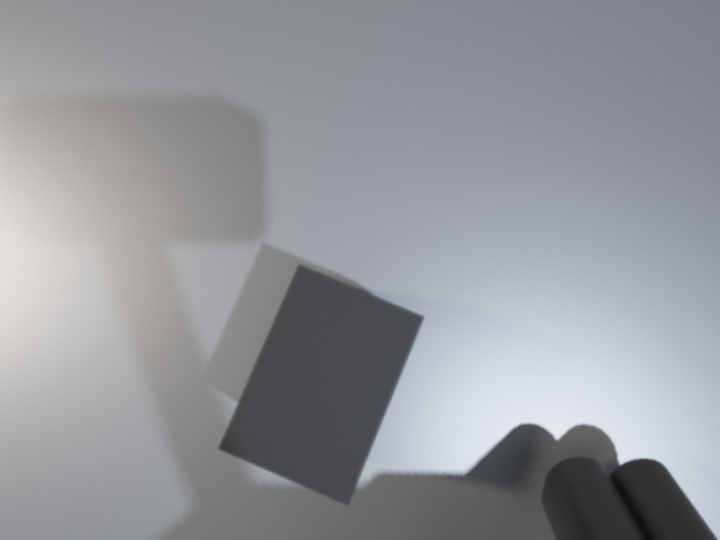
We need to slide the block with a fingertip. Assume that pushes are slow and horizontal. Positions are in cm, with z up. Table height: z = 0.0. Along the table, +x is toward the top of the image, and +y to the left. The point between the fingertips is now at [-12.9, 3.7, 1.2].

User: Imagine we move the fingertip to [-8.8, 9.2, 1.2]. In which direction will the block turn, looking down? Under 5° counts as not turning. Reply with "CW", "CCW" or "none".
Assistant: CCW

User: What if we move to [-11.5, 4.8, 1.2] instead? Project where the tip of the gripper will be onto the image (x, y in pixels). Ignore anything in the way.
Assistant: [551, 425]

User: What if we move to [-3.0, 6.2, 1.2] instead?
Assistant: [479, 52]
